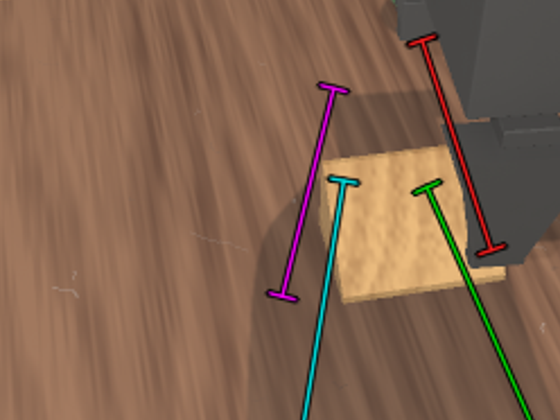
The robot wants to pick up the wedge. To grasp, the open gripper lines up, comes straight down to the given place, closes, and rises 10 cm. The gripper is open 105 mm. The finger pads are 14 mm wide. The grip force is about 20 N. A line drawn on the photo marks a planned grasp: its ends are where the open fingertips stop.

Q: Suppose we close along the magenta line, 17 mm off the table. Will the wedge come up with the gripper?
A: No.
